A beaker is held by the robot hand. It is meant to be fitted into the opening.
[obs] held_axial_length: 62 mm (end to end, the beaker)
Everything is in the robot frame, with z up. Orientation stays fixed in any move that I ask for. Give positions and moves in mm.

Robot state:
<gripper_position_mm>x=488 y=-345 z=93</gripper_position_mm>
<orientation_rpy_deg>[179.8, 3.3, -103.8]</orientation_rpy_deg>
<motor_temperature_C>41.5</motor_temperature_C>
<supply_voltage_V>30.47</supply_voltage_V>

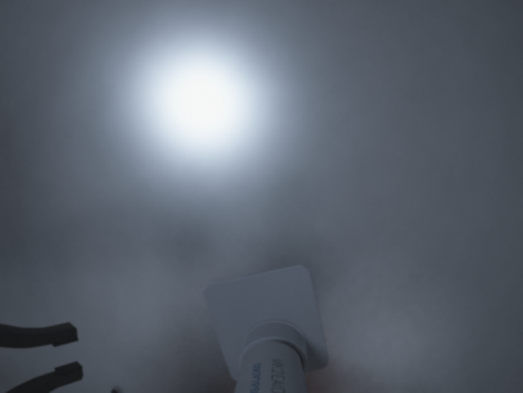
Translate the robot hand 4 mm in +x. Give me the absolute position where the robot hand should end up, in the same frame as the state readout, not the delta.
x=492 y=-345 z=93

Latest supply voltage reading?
30.47 V

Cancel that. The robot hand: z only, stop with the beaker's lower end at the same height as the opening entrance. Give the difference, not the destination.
x=0 y=0 z=-12
